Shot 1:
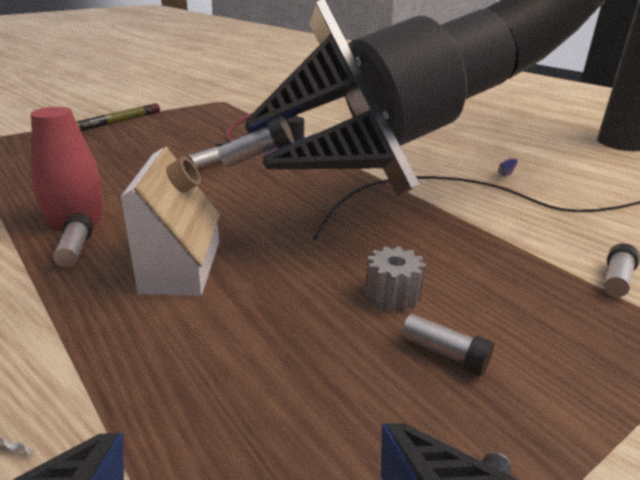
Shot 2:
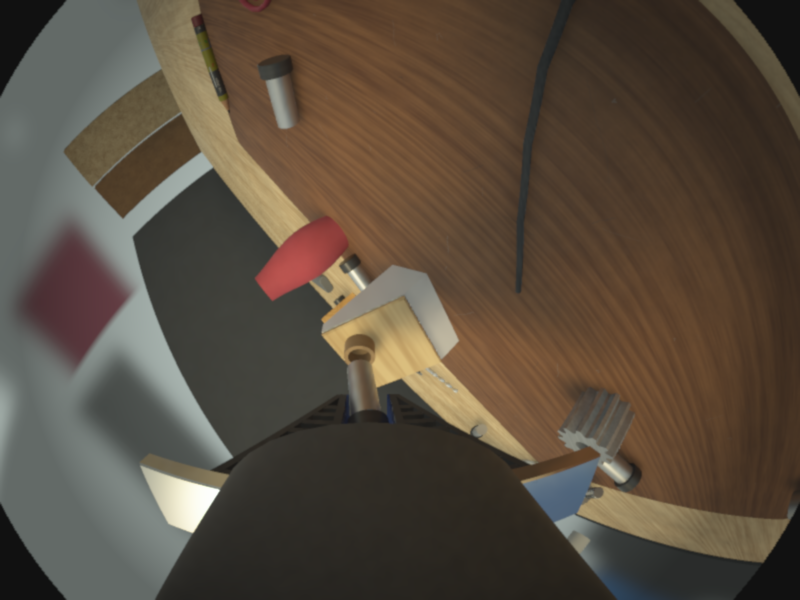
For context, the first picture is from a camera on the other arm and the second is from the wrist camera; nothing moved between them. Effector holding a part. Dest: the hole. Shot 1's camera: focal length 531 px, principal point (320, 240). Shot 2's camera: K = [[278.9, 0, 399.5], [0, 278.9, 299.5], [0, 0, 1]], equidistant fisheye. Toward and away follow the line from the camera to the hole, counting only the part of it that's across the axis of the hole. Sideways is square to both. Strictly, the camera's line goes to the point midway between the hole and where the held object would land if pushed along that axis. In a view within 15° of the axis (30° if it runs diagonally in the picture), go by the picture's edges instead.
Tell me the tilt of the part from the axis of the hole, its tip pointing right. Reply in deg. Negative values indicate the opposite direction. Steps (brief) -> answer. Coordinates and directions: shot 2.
Tip at (359, 369)
30 mm back along its center line: (366, 417)
If it were straight, that would be at (359, 420)
The difference has a component of 7.4 px right
At about 2.39 px/mm, that's 7.4 / 2.39 = 3.1 mm
Its back end leans asin(3.1 / 30) = 6° that way, so its tip points left
Final answer: -6
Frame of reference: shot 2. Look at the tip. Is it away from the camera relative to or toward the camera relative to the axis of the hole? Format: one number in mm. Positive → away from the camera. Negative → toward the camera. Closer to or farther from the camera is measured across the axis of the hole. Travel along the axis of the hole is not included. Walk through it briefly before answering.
Shot 2: tip at (359, 369), hole at (359, 357)
Shot 1: tip at (223, 157), hole at (190, 170)
Let g be the gap along the axis, d the offset away from shot 2's camera, and s the offset to the right in shot 2
s ≈ 0.2 mm
In shot 2 it looks 5.8 mm out along the axis: 0.71 g + 0.71 d = 5.8
In shot 1 it looks 19.5 mm out along the axis: 0.92 g - 0.37 d - 0.13 s = 19.5
Solving: g = 17.5 mm, d = -9.3 mm
Final answer: -9.3
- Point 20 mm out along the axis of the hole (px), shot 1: (219, 153)
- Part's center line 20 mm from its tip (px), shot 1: (254, 144)
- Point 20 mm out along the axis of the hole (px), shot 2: (359, 384)
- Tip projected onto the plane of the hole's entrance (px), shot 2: (360, 345)
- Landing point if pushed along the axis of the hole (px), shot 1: (199, 172)
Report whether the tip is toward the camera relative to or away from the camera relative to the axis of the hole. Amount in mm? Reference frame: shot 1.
8.7 mm away
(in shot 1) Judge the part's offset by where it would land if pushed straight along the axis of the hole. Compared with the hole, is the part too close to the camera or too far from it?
Too far
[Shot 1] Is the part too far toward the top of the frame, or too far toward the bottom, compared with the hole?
Too far toward the bottom
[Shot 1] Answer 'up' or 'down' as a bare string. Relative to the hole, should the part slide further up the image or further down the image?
up
